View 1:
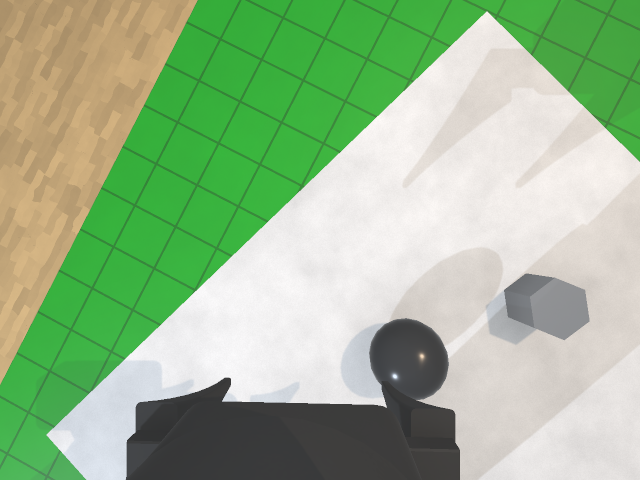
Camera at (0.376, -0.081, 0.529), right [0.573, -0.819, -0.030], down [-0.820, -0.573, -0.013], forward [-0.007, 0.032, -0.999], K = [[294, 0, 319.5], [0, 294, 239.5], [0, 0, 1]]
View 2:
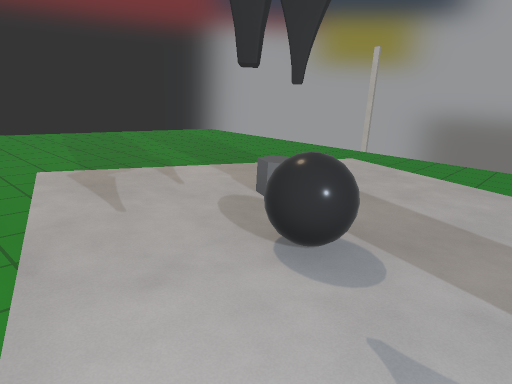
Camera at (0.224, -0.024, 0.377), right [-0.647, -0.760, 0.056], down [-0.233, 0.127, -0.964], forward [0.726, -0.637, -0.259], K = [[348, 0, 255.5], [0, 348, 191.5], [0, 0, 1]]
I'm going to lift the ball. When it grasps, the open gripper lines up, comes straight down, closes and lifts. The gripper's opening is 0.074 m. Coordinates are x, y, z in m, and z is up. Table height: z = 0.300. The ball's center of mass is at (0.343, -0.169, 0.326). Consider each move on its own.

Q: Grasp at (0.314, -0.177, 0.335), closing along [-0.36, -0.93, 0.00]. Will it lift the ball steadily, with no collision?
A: No

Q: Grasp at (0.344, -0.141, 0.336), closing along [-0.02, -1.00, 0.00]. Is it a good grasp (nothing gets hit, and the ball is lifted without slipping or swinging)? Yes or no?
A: No

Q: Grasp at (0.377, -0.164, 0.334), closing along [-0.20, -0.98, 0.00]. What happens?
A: The fingers miss it, and close on air.

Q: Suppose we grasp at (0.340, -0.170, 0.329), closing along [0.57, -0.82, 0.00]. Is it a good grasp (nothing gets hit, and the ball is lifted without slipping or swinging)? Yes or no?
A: Yes
